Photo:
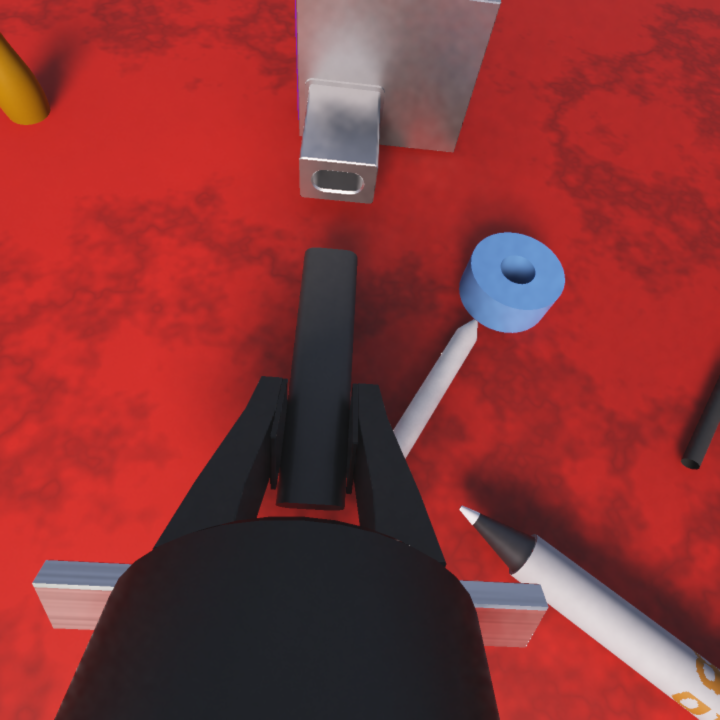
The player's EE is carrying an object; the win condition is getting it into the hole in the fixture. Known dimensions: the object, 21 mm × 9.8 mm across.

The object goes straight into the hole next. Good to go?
Yes. It's lined up and straight, so push it straight in.
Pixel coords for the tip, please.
(331, 256)
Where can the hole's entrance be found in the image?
(337, 182)
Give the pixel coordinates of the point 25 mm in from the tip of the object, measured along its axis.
(326, 310)
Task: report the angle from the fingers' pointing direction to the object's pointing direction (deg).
30
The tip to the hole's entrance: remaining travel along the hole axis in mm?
41 mm
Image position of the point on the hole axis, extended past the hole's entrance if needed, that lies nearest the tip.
(331, 257)
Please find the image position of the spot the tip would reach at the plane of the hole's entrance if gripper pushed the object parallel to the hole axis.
(337, 181)
